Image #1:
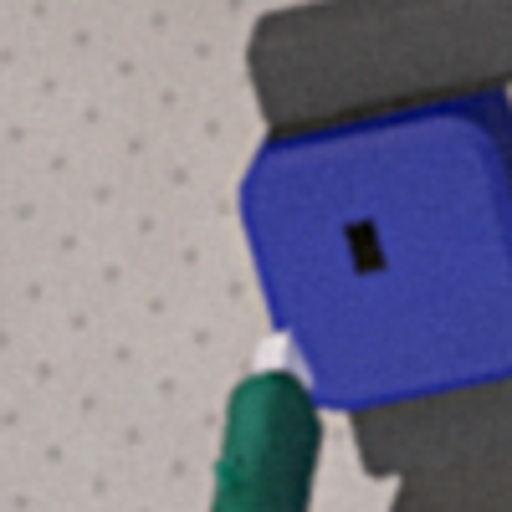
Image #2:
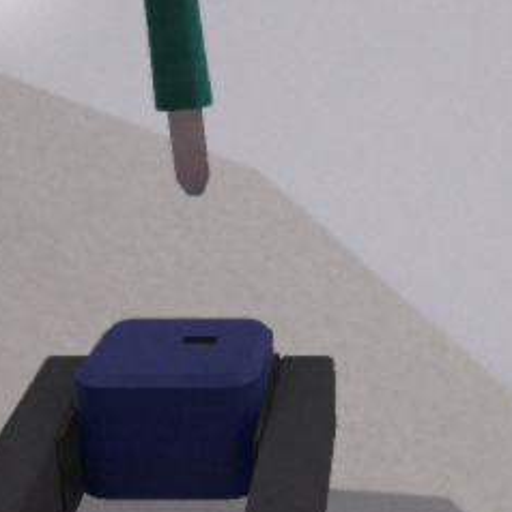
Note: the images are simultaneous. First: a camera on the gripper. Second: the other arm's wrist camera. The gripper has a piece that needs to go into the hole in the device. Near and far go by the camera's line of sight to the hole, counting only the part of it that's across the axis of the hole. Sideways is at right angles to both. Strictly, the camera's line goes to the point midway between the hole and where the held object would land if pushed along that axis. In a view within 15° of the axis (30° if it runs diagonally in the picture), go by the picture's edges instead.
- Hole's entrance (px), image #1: (365, 247)
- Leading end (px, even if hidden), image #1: (288, 346)
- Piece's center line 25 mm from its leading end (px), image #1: (263, 490)
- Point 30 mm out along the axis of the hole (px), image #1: (318, 379)
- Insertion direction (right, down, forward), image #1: [0.00, -0.32, 0.95]
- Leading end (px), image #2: (195, 194)
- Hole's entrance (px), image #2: (199, 340)
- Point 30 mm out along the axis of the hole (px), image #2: (190, 130)
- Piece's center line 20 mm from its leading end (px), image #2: (177, 53)
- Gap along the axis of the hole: 20.0 mm
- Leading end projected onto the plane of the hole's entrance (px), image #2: (201, 329)
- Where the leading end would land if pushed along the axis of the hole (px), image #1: (321, 261)
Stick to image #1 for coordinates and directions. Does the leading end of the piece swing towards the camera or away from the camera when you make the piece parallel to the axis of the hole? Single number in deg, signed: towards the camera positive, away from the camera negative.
-1.2
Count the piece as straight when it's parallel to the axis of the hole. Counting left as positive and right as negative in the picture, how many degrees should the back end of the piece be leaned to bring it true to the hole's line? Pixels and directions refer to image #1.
4.8°
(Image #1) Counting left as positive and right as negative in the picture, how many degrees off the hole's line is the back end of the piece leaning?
-4.8°
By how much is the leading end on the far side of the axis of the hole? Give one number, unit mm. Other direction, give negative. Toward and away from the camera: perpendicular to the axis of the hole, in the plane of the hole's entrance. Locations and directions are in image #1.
2.6
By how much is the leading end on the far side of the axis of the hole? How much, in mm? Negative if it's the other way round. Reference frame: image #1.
2.6
